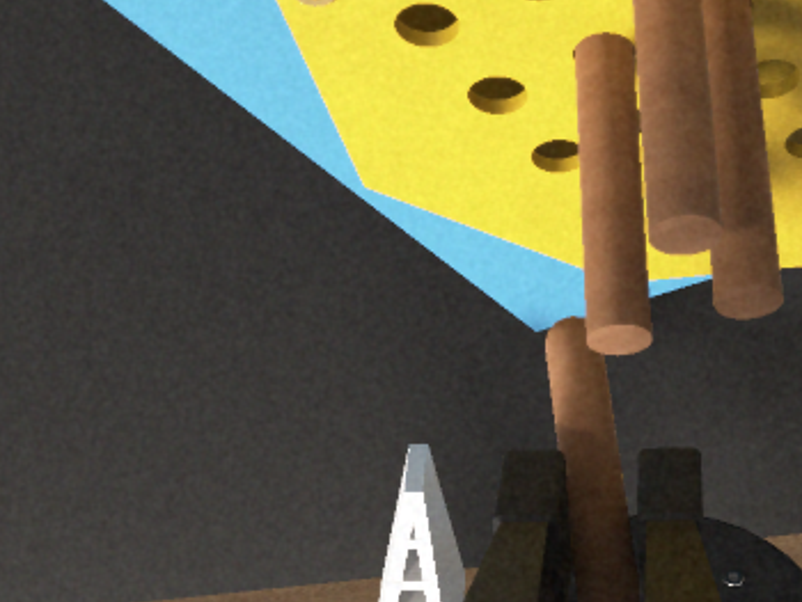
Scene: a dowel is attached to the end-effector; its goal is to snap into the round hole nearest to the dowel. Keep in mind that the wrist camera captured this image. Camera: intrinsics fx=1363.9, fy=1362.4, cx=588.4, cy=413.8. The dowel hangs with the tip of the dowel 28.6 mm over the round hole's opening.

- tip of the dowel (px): (570, 321)
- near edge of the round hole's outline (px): (558, 139)
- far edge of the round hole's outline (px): (559, 172)
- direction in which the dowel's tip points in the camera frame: [-0.12, -0.86, 0.49]
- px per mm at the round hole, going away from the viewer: 3.9
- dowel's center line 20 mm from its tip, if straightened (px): (575, 450)
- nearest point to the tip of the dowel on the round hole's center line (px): (564, 322)
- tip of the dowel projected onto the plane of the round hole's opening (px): (564, 155)
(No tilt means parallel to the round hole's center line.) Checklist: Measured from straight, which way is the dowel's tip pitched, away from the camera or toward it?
The tip is pitched 5° away from the camera.
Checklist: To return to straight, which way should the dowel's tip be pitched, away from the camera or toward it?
The tip should be pitched 5° toward the camera.
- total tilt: 7 degrees
